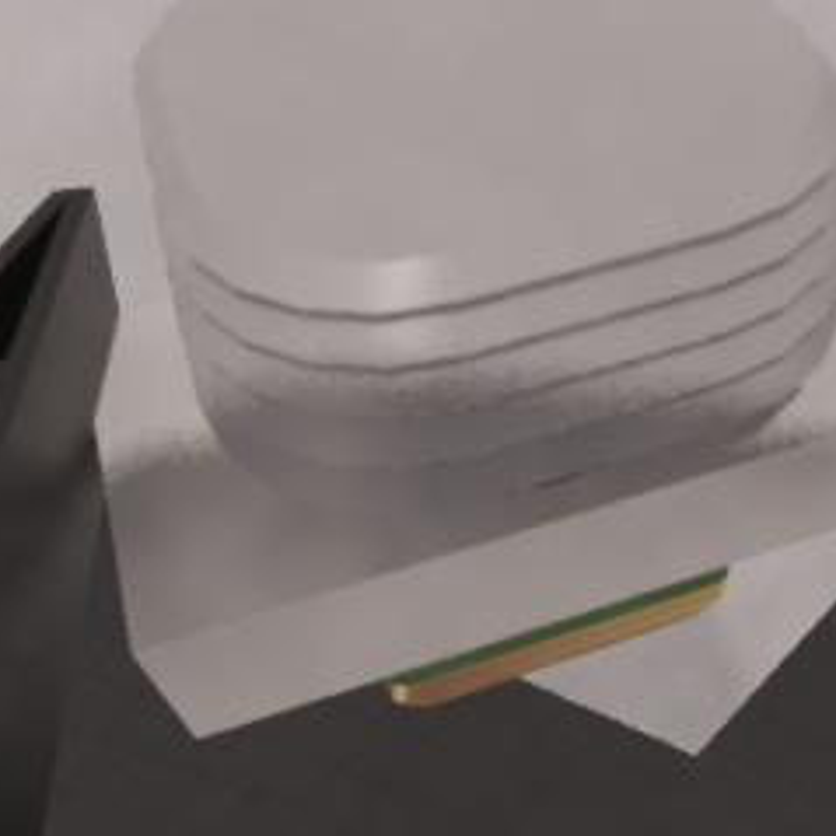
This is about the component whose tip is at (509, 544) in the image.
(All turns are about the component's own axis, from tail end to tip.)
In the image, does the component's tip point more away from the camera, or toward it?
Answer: away
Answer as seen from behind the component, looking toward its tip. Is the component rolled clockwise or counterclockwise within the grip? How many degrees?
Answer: counterclockwise, 16 degrees
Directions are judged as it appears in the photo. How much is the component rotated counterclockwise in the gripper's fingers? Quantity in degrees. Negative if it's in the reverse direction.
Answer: 16
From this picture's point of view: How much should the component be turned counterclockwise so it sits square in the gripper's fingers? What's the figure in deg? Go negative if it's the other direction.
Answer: -16
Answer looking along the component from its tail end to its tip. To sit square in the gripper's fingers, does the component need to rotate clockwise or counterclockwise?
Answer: clockwise
